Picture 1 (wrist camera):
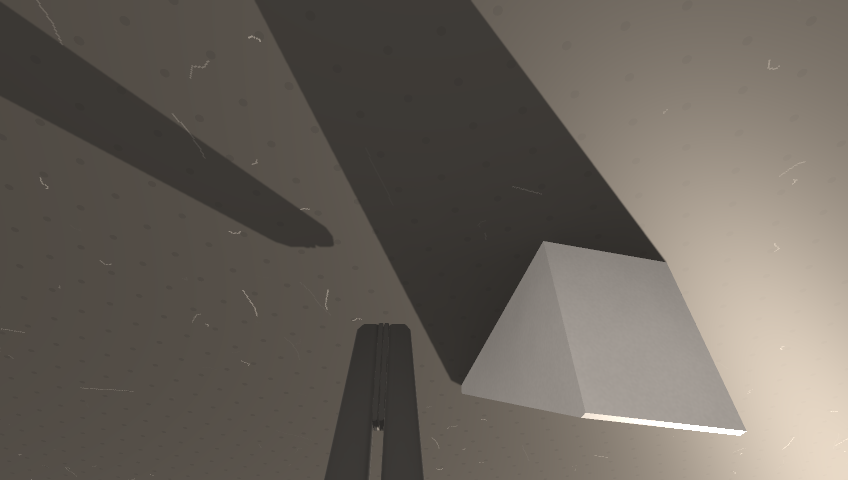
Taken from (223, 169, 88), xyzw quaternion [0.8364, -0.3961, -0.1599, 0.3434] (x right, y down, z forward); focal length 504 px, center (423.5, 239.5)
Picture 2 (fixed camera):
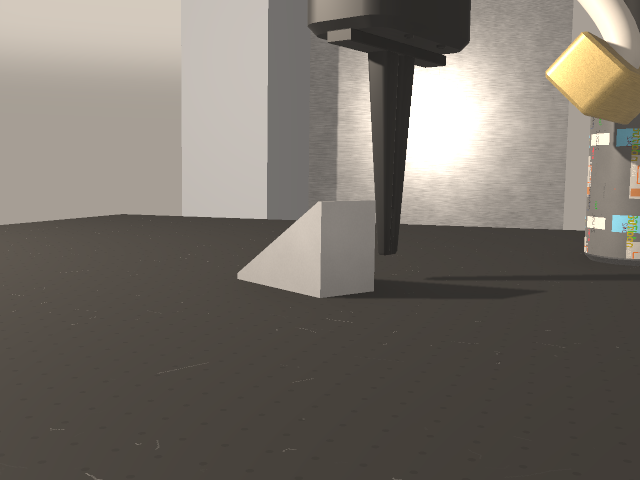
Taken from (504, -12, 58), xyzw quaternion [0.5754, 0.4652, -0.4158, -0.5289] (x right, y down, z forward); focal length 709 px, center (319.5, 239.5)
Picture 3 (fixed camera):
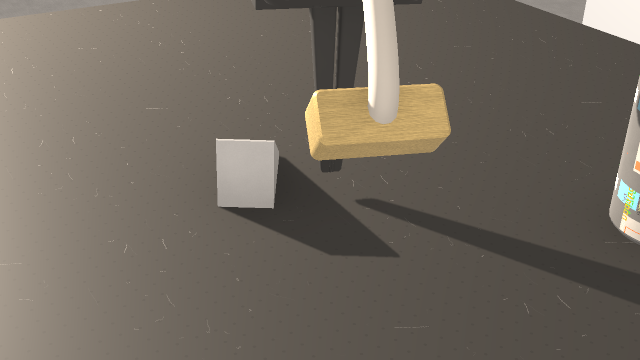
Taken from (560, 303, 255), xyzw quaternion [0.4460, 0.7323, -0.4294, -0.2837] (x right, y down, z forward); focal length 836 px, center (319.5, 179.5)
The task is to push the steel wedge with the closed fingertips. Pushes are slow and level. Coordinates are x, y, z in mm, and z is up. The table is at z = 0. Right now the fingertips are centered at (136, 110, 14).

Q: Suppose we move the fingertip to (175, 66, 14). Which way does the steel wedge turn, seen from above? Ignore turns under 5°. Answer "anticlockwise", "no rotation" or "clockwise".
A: clockwise
